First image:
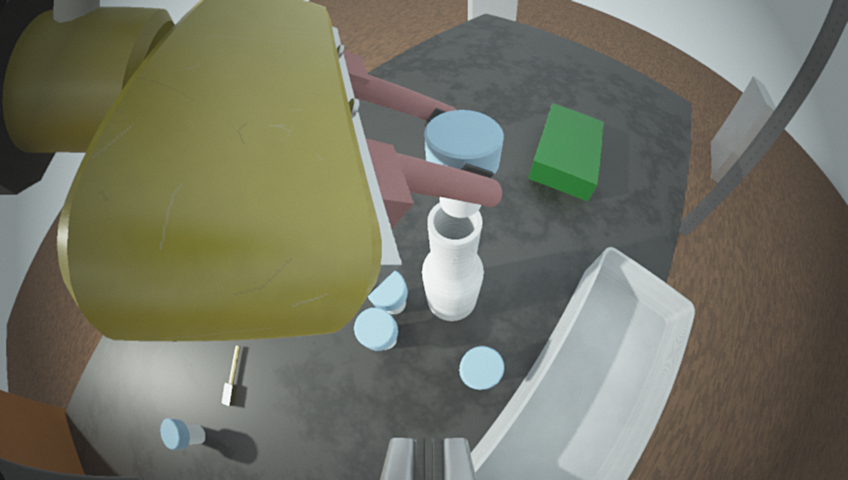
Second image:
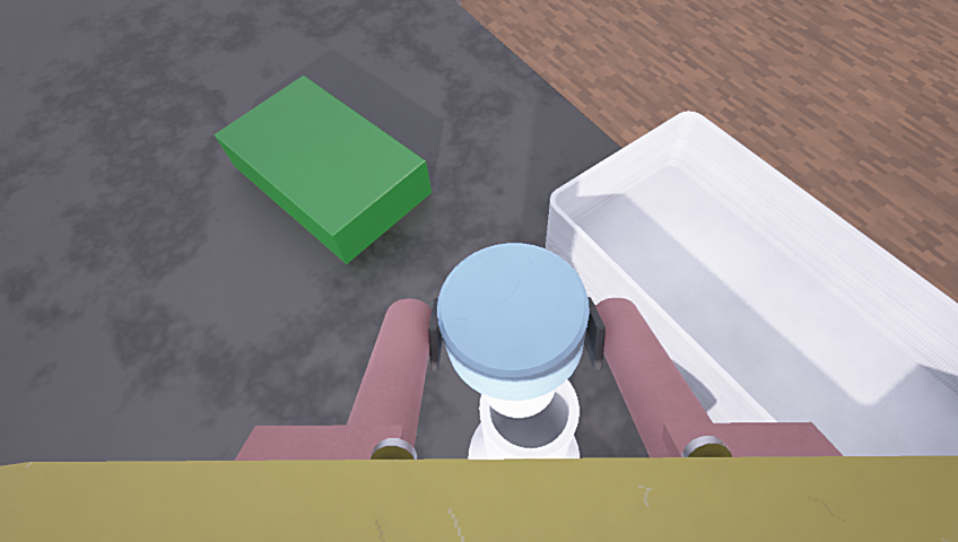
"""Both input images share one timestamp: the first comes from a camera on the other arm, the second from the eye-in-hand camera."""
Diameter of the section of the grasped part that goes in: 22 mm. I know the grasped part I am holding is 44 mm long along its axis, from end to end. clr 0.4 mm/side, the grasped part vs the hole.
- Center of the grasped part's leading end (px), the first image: (460, 200)
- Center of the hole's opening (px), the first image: (454, 220)
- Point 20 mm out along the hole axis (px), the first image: (455, 197)
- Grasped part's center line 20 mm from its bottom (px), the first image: (462, 172)
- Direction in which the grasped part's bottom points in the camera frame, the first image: [0.05, 0.52, 0.85]
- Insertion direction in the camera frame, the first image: [0.06, 0.48, 0.88]
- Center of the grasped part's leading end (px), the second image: (518, 380)
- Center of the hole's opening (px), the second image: (529, 407)
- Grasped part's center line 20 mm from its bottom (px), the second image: (515, 350)
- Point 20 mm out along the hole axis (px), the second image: (531, 384)
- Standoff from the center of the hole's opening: 11.7 mm
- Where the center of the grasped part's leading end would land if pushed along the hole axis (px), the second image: (517, 394)
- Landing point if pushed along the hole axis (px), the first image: (460, 214)
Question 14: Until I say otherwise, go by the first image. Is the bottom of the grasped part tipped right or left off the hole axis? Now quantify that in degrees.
0 degrees
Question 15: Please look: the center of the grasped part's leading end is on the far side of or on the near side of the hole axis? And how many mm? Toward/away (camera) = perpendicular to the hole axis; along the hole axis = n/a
4.4 mm to the far side
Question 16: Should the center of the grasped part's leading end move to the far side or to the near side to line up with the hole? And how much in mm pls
4.4 mm to the near side
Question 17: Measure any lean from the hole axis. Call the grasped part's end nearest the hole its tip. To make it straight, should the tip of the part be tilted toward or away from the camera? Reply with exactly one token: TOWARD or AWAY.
AWAY
